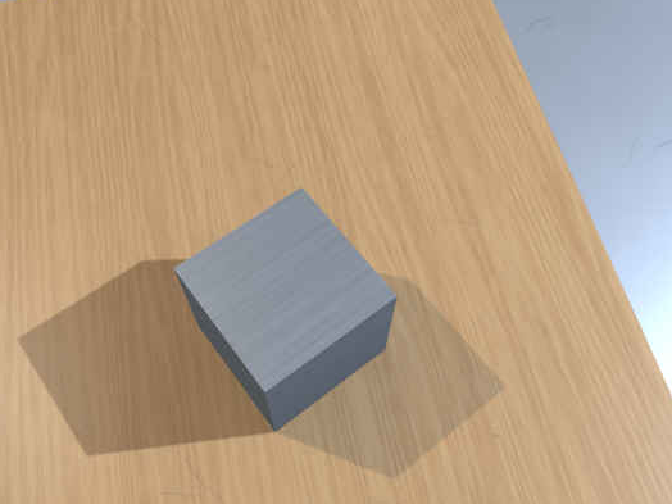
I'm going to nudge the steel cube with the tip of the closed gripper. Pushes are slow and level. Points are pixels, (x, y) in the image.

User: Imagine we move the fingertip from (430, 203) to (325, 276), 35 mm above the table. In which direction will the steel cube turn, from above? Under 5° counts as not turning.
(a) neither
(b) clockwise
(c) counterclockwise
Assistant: a
